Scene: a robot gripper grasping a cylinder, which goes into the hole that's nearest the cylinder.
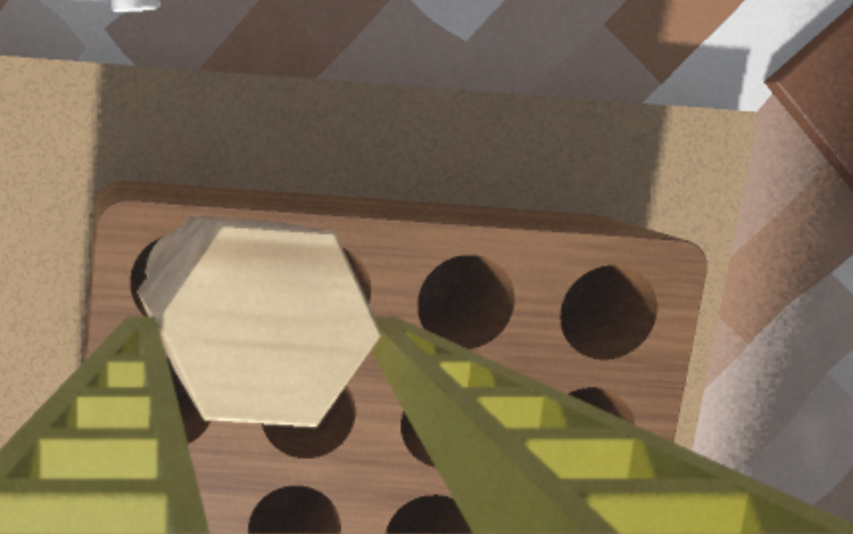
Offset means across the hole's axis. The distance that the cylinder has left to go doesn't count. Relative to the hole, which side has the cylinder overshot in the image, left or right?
Right
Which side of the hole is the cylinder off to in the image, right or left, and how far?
Right, 1.5 mm
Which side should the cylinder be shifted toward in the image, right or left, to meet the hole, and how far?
Left, 1.5 mm
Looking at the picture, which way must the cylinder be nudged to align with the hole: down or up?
Down
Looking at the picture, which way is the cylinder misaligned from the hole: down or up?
Up
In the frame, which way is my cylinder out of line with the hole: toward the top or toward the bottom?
top
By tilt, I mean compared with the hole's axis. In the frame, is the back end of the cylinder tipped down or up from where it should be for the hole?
up
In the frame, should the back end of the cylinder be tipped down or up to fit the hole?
down
